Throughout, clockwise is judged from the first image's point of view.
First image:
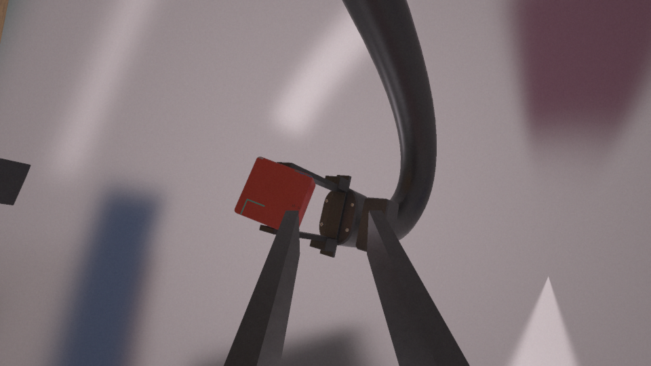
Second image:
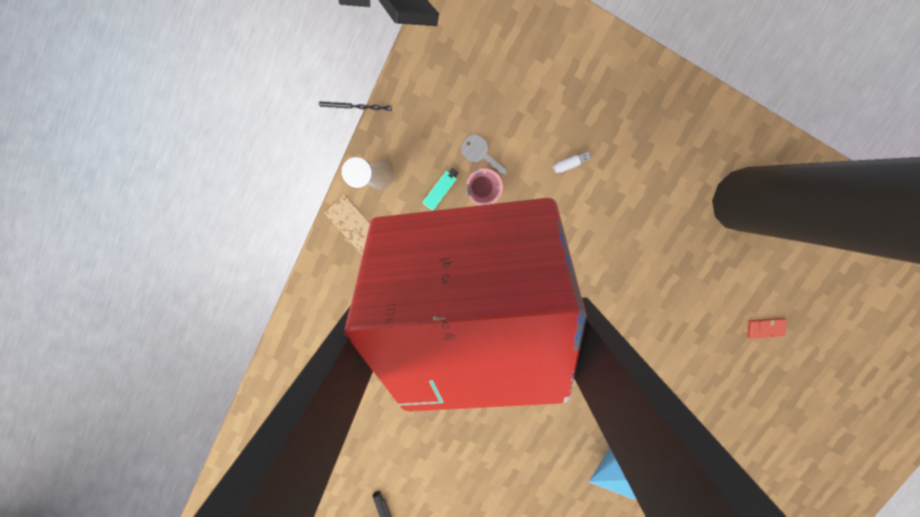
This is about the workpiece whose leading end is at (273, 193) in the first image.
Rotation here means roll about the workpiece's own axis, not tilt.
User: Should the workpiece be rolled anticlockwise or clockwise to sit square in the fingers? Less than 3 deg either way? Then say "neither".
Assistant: Anticlockwise
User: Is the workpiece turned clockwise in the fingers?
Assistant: Yes
